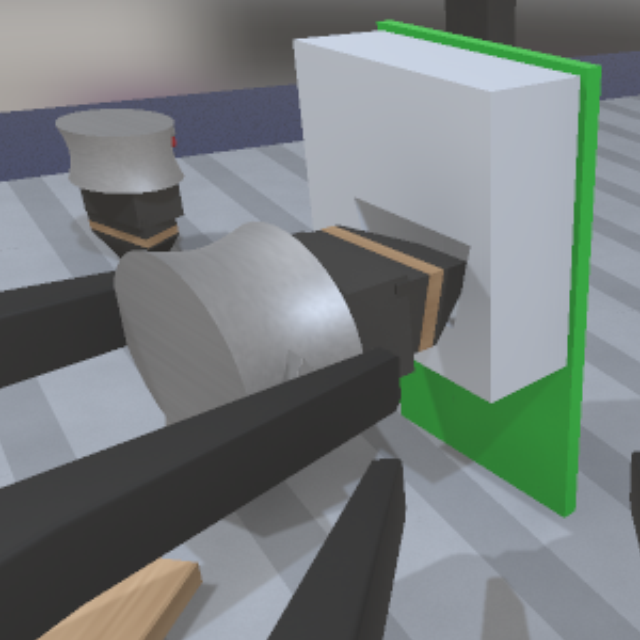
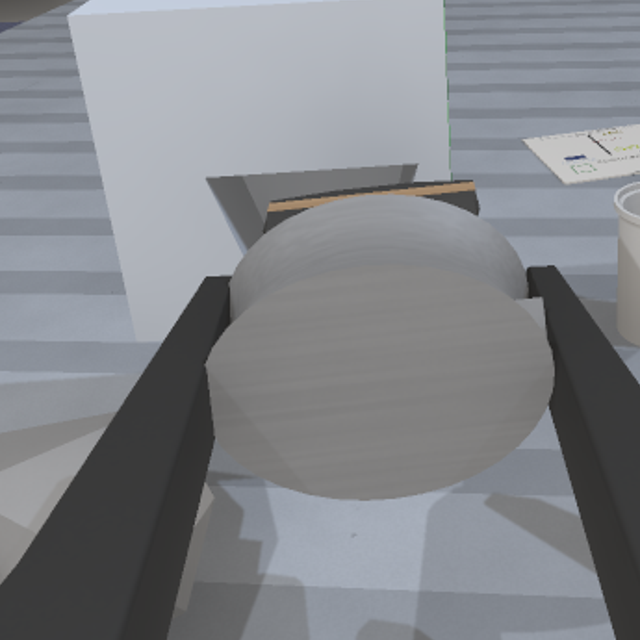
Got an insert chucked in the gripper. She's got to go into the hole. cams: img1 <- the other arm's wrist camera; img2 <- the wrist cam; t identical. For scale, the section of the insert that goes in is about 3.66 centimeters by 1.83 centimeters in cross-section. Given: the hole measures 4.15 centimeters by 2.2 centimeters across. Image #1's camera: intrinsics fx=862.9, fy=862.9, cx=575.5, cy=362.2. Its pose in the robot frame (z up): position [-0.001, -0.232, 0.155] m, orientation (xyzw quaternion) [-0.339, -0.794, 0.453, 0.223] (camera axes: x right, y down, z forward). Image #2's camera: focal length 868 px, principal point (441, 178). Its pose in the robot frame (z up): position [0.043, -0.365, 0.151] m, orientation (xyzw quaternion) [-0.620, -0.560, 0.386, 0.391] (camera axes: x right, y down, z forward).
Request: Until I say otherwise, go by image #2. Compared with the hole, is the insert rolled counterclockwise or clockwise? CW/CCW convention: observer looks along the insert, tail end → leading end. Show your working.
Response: Across its leading end, its midline runs from (338, 208) to (415, 199)
Matched to the hole, that would run from (338, 206) to (415, 201)
So it's rolled about 2° counterclockwise
Final answer: Counterclockwise
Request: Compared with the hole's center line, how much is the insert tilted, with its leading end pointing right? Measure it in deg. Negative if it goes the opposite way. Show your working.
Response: Leading end at (377, 203)
50 mm back along its center line: (379, 347)
If it were straight, that would be at (379, 347)
The difference has a component of 0.0 px left
At about 6.83 px/mm, that's 0.0 / 6.83 = 0.0 mm
Its tail end leans asin(0.0 / 50) = 0° that way
Final answer: 0
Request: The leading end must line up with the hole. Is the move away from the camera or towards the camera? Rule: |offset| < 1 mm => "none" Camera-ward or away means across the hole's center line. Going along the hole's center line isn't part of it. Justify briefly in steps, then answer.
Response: Image #2: leading end at (377, 203), hole at (317, 221)
Image #1: leading end at (444, 269), hole at (410, 265)
Let g be the gap along the axis, d the offset away from image #2's camera, and s the offset to the right in image #2
s ≈ 11.6 mm
In image #2 it looks -4.8 mm out along the axis: 0.44 g + 0.9 d - 0.07 s = -4.8
In image #1 it looks -6.6 mm out along the axis: 0.83 g + 0.33 d - 0.45 s = -6.6
Solving: g = 0.1 mm, d = -4.5 mm
Final answer: Away
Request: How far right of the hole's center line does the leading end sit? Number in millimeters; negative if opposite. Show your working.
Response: Leading end at (377, 203), hole at (317, 221)
Gap along the axis ≈ 0.2 mm
Pushed straight in, it lands at (377, 203)
Its miss has a component of 58.2 px right
Scale that way ≈ 5.03 px/mm
Offset = 58.2 / 5.03 = 11.6 mm
Final answer: 11.6
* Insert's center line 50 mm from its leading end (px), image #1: (232, 341)
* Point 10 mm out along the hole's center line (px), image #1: (375, 277)
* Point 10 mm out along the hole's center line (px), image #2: (314, 244)
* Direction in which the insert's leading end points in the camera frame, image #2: [-0.07, -0.39, 0.92]
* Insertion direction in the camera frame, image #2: [-0.07, -0.39, 0.92]
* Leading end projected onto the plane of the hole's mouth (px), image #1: (444, 269)
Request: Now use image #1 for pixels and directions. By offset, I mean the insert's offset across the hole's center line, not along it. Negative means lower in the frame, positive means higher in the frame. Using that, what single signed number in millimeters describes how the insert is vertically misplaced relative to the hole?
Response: -3.2 mm
